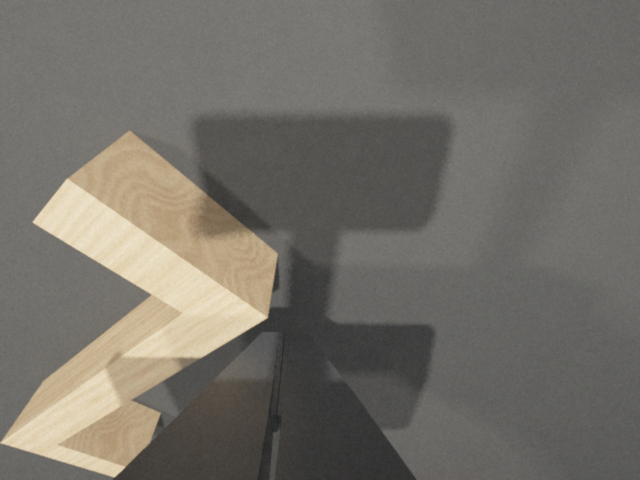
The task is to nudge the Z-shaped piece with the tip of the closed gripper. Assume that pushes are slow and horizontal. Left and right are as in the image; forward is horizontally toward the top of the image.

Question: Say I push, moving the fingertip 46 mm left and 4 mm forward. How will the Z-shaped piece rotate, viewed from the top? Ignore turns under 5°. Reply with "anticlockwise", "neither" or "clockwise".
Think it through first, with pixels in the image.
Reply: The push goes from (285, 339) to (140, 330).
In the image, it goes mostly left.
The center of mass is at (124, 358). Projected to the push's height, it's at (113, 378).
The push's line passes above the center of mass.
Pushing left, above the center of mass, turns it counterclockwise.
Answer: anticlockwise

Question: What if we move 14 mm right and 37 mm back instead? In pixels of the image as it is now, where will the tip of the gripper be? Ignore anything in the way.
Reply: (328, 396)

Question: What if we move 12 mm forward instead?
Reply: (283, 315)
